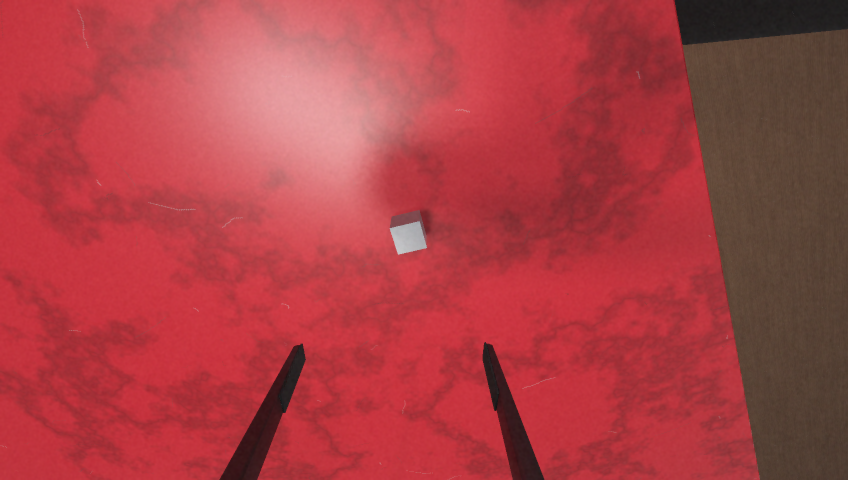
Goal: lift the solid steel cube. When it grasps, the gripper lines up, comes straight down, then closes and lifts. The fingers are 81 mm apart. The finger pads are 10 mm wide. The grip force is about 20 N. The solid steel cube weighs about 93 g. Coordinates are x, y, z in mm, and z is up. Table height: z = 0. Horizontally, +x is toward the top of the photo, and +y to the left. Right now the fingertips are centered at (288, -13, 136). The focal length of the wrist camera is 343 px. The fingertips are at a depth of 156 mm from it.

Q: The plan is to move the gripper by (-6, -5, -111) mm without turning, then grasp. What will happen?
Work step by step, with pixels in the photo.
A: Open fingertips: (355, 248) and (463, 248)
Their height above the table: 25 mm
Way in: clear.
Between the pads: nothing. They close 2 mm short of it.
Answer: The fingers miss it, and close on air.
